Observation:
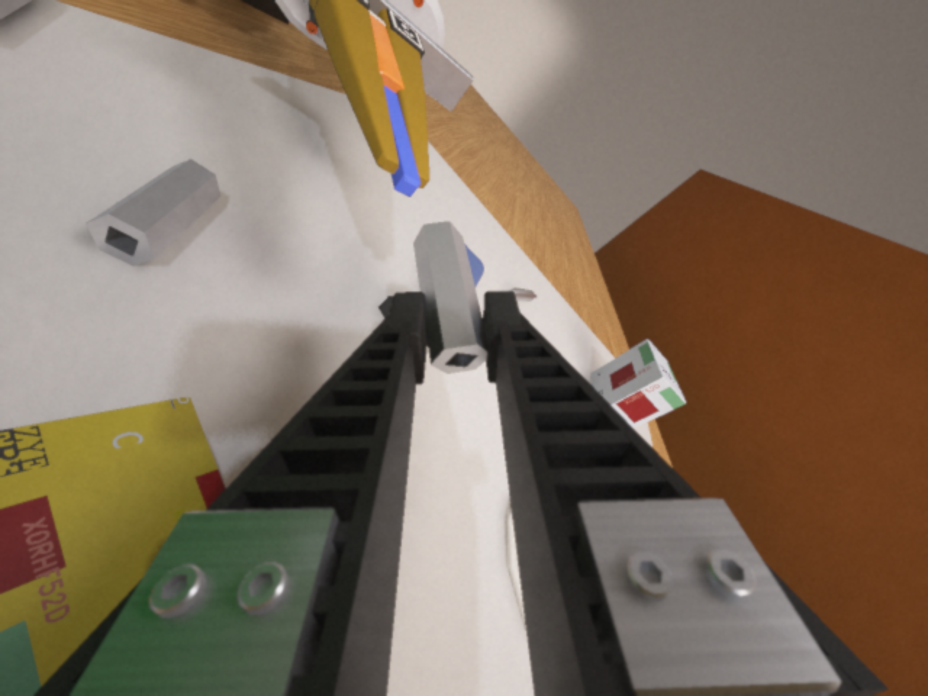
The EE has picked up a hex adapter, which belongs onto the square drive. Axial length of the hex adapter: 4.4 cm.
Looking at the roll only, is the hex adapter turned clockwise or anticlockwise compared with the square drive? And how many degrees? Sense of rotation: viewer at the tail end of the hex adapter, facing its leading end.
Anticlockwise, 11 degrees
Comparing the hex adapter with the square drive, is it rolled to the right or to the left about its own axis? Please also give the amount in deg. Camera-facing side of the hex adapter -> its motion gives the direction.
Left, 11 degrees
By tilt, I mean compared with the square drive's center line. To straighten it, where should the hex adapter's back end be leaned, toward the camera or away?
It should be leaned away from the camera.
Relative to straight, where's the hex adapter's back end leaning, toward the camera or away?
It's leaning toward the camera.
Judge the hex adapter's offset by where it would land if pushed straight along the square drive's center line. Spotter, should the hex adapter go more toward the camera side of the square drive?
Yes
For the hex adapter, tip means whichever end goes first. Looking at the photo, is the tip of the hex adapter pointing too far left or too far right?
It's pointing too far right.
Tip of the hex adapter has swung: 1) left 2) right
2
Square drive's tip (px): (408, 188)
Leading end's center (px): (437, 239)
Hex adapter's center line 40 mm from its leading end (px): (459, 348)
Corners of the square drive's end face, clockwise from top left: (405, 178), (419, 186), (410, 198), (396, 191)
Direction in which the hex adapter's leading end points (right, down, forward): [-0.17, -0.86, 0.49]
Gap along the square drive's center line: 15.7 mm
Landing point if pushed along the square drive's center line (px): (428, 204)
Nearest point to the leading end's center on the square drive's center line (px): (417, 225)
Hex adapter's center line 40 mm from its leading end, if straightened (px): (468, 350)
